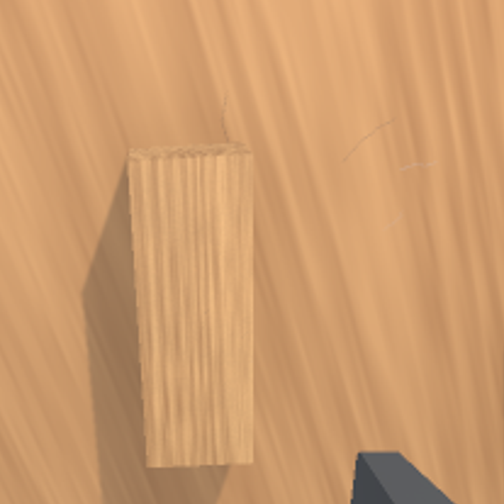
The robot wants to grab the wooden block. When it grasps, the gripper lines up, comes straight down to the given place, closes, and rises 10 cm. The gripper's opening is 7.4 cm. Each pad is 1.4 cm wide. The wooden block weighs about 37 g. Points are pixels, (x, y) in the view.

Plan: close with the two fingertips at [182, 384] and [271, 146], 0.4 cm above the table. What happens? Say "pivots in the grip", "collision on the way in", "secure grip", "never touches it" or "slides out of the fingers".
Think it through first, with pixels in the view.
Way in: a finger hits the wooden block at [197, 435].
Answer: collision on the way in
